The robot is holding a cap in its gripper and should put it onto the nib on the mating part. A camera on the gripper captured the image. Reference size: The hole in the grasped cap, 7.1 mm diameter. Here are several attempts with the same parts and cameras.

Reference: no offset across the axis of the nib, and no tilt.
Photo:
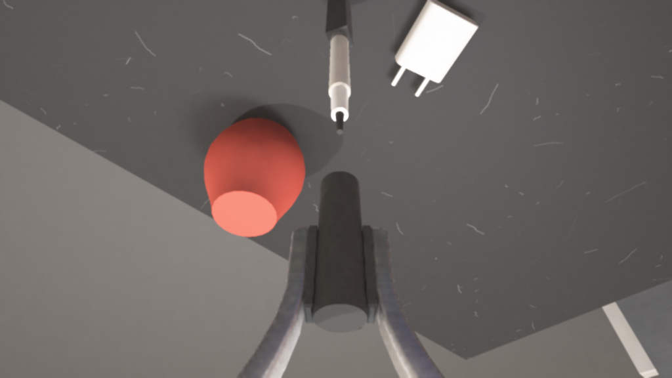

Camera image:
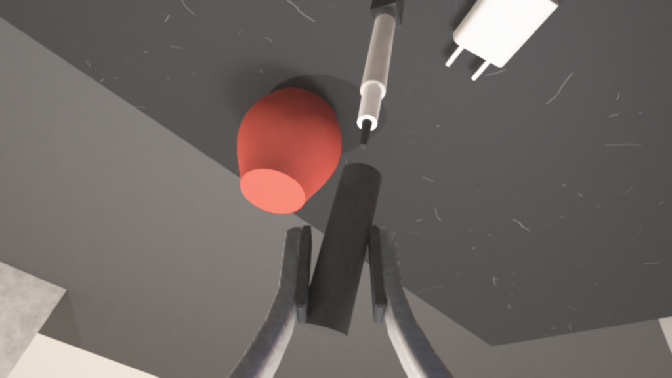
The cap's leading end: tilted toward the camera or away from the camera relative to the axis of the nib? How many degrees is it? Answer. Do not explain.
Toward, 13°
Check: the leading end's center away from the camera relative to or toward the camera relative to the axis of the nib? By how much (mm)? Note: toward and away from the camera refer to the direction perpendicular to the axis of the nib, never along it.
Toward, 0.3 mm
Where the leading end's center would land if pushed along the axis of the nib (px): x=366, y=146
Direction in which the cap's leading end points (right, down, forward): [0.24, -0.85, 0.46]
